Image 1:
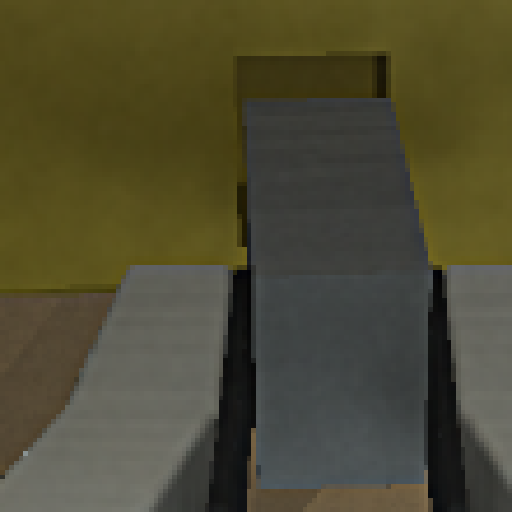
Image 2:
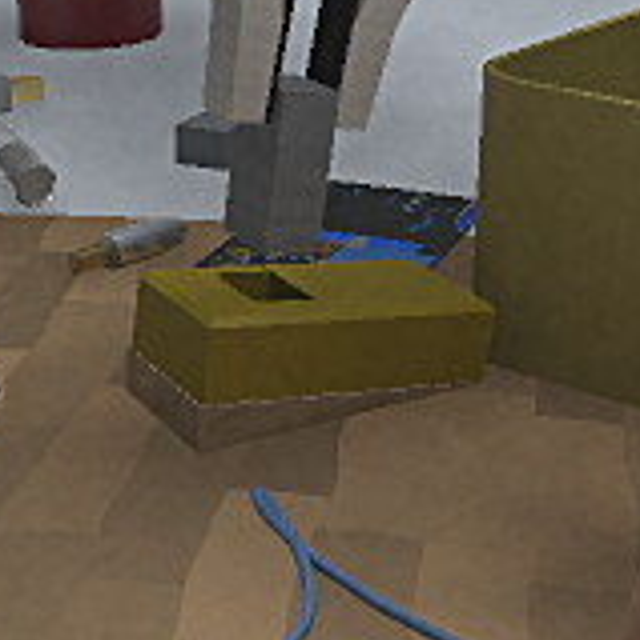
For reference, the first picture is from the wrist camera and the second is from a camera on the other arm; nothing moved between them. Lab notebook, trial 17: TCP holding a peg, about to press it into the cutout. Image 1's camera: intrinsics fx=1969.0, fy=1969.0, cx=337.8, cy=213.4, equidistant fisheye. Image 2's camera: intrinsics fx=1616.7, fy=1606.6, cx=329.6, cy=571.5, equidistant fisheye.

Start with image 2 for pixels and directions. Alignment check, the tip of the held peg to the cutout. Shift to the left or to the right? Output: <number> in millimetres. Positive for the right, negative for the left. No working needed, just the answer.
-0.2

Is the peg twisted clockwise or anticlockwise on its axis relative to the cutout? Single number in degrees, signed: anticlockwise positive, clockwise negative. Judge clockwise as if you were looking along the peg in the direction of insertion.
0
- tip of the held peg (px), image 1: [318, 192]
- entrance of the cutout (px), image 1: [312, 151]
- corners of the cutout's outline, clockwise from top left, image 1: [235, 56], [389, 53], [386, 242], [239, 246]
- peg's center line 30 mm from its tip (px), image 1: [340, 368]
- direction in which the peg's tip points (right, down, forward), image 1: [-0.06, -0.42, 0.91]
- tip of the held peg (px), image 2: [269, 240]
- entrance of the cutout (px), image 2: [263, 286]
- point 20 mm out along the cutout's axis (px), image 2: [275, 189]
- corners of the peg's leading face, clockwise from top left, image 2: [222, 229], [275, 227], [318, 252], [263, 255]
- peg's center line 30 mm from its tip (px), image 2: [289, 93]
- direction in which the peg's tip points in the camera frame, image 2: [-0.13, 0.88, 0.46]
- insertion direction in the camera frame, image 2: [-0.13, 0.88, 0.46]
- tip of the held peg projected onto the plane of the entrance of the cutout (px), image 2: [263, 286]
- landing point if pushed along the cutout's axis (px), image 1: [312, 148]
